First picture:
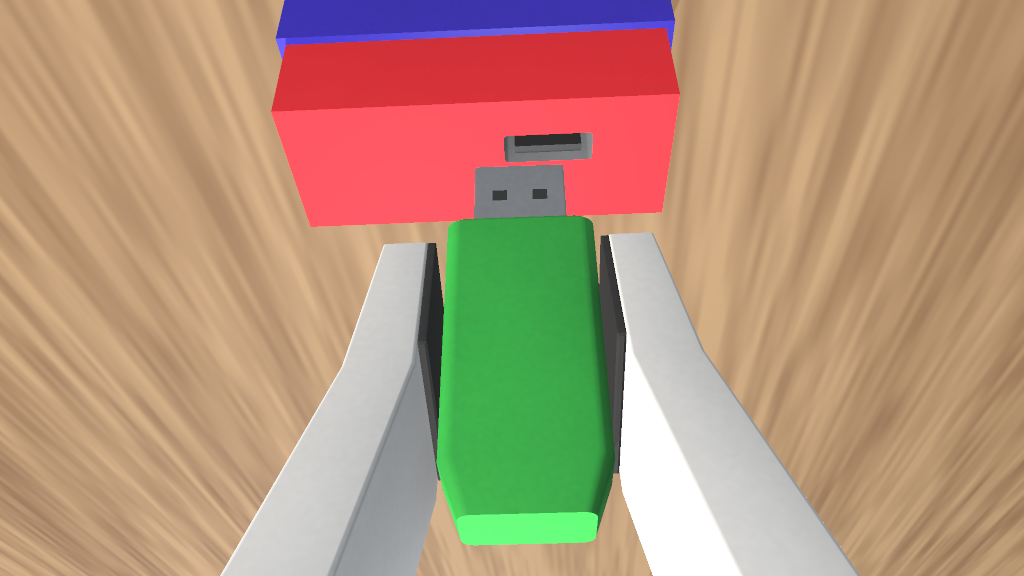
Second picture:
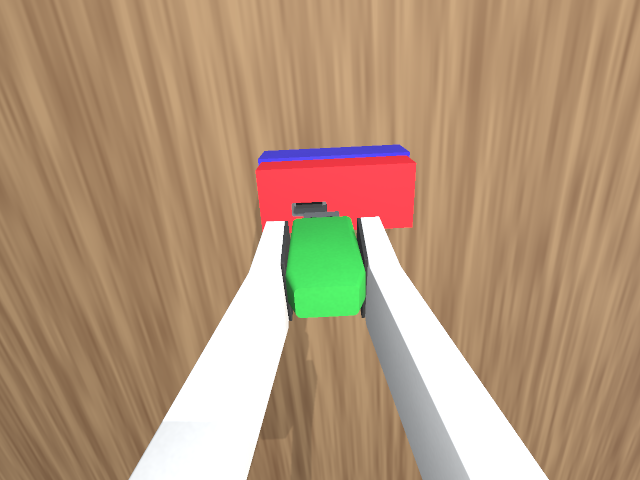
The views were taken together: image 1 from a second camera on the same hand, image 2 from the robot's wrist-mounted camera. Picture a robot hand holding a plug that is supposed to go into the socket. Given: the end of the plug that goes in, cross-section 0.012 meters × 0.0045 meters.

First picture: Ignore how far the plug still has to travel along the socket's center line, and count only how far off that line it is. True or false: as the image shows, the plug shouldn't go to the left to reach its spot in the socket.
True

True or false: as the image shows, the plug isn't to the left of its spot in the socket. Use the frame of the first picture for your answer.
False

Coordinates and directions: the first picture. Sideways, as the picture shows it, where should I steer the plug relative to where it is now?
Further right

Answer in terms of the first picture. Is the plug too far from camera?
No

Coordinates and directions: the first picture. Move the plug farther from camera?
Yes
